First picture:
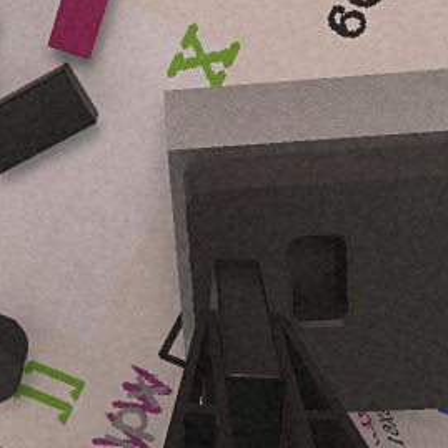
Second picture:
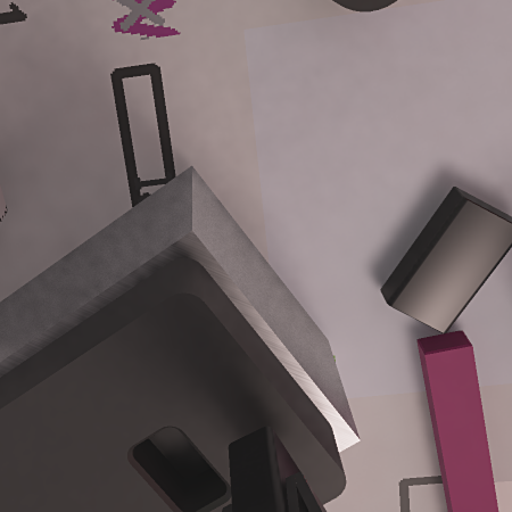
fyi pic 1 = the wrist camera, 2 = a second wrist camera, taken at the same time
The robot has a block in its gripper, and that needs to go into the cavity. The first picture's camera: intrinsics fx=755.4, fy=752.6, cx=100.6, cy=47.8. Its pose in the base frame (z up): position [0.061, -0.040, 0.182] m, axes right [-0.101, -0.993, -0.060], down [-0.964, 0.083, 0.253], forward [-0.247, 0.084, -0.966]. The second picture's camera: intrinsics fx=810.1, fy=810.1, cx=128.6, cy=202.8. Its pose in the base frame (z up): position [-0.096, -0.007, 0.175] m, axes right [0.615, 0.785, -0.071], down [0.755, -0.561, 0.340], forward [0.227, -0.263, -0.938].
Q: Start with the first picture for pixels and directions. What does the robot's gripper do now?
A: Swing the block's rear end 2 degrees to the near side, pivoting on its tip. Turn it 6 degrees counterclockwise, as seen from its rear end. Shift the block 16 mm right and 6 mm to the far side. Then guide it straight in.
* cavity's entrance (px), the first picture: (320, 281)
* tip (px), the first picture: (233, 297)
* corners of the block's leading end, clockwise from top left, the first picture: (212, 257), (260, 259), (255, 335), (208, 333)
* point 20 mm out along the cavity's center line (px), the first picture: (347, 349)
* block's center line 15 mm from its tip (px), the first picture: (242, 354)
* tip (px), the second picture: (271, 470)
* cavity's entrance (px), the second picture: (179, 474)
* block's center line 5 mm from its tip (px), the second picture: (274, 489)
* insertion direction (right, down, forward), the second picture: [0.07, -0.34, 0.94]
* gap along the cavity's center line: 8 mm
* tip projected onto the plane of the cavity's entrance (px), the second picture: (267, 440)
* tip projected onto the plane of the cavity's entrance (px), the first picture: (229, 272)
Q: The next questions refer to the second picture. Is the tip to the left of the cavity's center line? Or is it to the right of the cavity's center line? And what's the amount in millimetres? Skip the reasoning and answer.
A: 16 mm right
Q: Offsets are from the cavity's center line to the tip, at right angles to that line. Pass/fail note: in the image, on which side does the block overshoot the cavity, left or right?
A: Right
